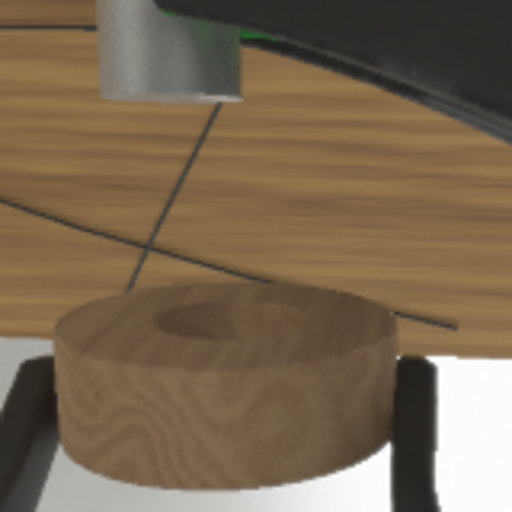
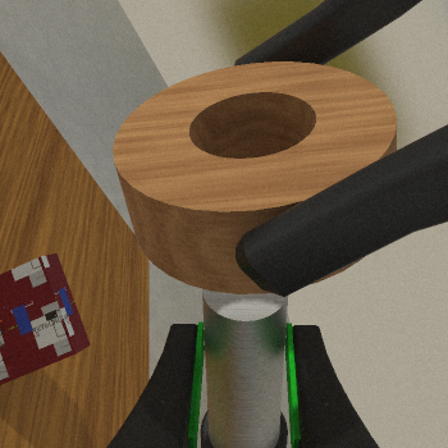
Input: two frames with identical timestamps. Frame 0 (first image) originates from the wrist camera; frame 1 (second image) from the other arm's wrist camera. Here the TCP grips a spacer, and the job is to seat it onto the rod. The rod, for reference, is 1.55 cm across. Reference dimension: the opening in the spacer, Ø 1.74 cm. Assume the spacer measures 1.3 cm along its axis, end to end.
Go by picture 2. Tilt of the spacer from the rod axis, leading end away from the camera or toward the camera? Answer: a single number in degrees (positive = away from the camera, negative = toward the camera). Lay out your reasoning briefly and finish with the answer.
If it were straight, the spacer would be seen about 51° from end-on
It's seen about 53° from end-on
Its rear end leans 53 - 51 = 2° away from the camera, so its leading end points toward the camera
So: -2
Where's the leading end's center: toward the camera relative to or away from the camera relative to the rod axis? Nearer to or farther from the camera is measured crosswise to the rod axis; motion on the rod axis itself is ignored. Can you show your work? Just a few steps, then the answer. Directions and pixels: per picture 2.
Picture 2: leading end at (262, 198), rod at (245, 286)
Picture 1: leading end at (230, 319), rod at (172, 98)
Let g be the gap along the axis, d the offset away from picture 2's camera, and s the offset to the right in picture 2
s ≈ 2.6 mm
In picture 2 it looks 12.6 mm out along the axis: 0.68 g + 0.73 d - 0.01 s = 12.6
In picture 1 it looks 24.7 mm out along the axis: 1.0 g + 0.01 d - 0.07 s = 24.7
Solving: g = 24.9 mm, d = -5.9 mm
So: Toward
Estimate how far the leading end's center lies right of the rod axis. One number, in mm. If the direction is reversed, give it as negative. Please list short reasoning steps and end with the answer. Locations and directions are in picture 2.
Leading end at (262, 198), rod at (245, 286)
Gap along the axis ≈ 25.0 mm
Pushed straight on, it lands at (259, 313)
Its miss has a component of 14.9 px right
Scale that way ≈ 5.75 px/mm
Offset = 14.9 / 5.75 = 2.6 mm
So: +2.6
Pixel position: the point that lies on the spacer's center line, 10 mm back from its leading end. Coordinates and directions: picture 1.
(233, 401)
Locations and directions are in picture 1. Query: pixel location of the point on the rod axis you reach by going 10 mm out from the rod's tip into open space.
(176, 187)
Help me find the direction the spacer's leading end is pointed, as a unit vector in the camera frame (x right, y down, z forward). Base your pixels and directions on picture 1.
[0.03, -0.96, -0.29]
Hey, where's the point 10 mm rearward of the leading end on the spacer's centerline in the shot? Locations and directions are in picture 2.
(254, 141)
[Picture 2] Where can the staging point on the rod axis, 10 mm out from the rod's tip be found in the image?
(245, 245)
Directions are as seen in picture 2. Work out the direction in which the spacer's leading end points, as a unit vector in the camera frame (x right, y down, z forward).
[0.13, 0.84, 0.52]
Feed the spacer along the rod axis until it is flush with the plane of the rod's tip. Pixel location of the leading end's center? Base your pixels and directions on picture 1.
(222, 97)
